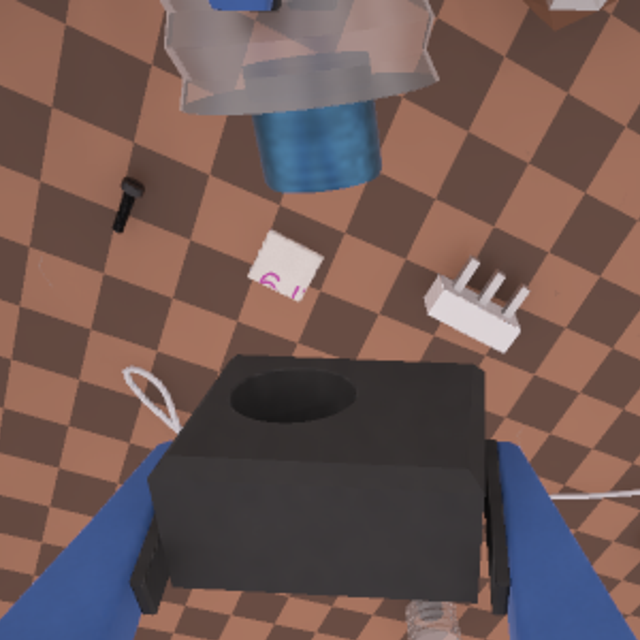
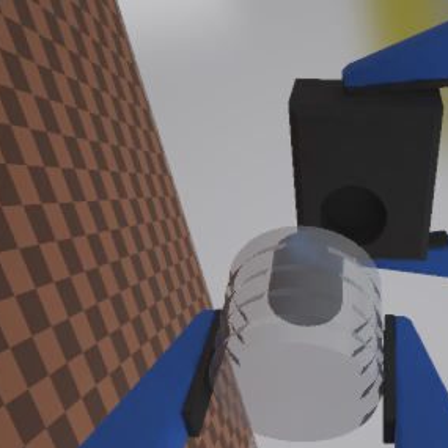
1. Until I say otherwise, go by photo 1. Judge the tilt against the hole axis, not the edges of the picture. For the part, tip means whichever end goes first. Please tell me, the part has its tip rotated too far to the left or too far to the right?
Too far to the right.
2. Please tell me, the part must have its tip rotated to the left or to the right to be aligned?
To the left.
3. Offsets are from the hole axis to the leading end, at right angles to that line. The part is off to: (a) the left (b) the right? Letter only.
b
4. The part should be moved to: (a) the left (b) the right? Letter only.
a
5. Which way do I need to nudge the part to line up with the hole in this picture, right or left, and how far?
Left, 5.7 mm
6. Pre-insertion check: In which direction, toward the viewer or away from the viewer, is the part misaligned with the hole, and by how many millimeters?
Away from the viewer, 7.0 mm
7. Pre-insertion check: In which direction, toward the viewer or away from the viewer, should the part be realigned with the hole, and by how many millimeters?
Toward the viewer, 7.0 mm
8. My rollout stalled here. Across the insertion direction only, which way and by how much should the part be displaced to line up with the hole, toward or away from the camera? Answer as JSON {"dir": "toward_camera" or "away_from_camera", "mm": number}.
{"dir": "toward_camera", "mm": 7.0}
